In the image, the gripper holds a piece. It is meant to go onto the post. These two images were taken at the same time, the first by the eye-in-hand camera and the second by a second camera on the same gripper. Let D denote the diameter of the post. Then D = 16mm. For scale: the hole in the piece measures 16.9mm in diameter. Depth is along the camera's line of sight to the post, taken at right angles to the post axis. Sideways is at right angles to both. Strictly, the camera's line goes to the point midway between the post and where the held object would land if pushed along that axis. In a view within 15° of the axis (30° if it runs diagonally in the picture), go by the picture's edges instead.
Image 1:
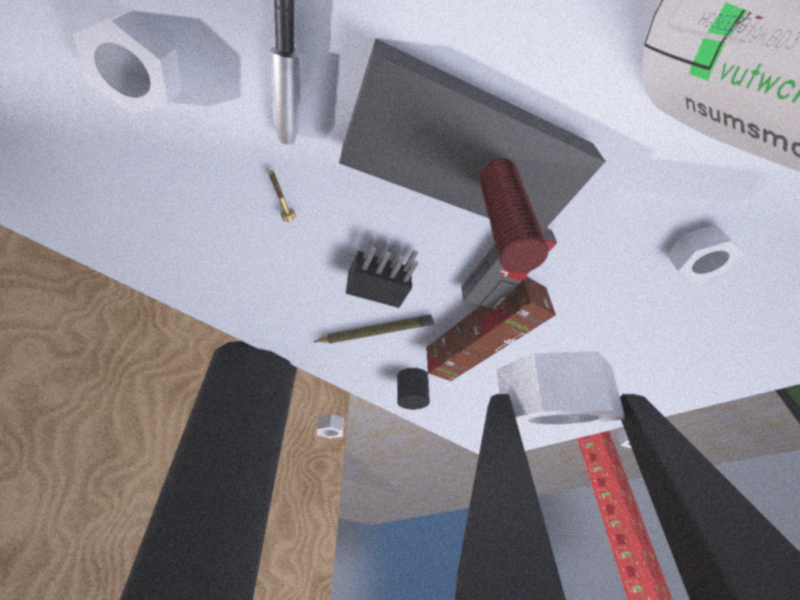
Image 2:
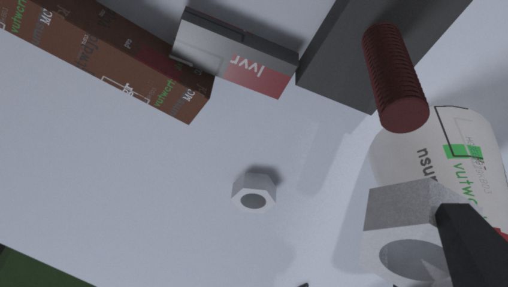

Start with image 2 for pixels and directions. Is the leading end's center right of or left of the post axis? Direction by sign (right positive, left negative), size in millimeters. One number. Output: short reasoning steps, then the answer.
Leading end at (418, 215), post at (405, 117)
Gap along the axis ≈ 38.3 mm
Pushed straight on, it lands at (391, 117)
Its miss has a component of 12.9 px left
Scale that way ≈ 3.27 px/mm
Offset = 12.9 / 3.27 = 3.9 mm
Answer: -3.9
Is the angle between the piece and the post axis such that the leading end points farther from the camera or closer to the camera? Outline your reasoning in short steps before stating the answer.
Leading end at (418, 215)
10 mm back along its center line: (417, 248)
If it were straight, that would be at (428, 250)
The difference has a component of 2.6 px closer to the camera
At about 2.15 px/mm, that's 2.6 / 2.15 = 1.2 mm
Its rear end leans asin(1.2 / 10) = 7° that way, so its leading end points farther from the camera
Answer: Farther
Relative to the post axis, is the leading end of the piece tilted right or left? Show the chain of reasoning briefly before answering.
Leading end at (418, 215)
10 mm back along its center line: (417, 248)
If it were straight, that would be at (428, 250)
The difference has a component of 9.7 px left
At about 4.44 px/mm, that's 9.7 / 4.44 = 2.2 mm
Its rear end leans asin(2.2 / 10) = 13° that way, so its leading end points right
Answer: Right
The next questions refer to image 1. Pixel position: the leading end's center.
(553, 366)
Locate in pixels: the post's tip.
(524, 257)
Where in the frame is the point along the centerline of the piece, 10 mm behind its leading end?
(559, 405)
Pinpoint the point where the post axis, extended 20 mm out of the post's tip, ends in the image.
(539, 304)
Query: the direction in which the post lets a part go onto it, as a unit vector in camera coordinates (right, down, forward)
[0.00, -0.76, 0.65]
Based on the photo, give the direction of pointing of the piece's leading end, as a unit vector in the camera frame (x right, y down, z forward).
[0.01, -0.90, 0.44]
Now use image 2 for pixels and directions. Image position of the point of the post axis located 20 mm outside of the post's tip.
(419, 162)
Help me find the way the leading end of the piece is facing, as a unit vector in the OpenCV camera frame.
[0.32, -0.66, 0.68]
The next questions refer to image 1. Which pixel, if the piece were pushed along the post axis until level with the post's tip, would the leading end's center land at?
(522, 266)
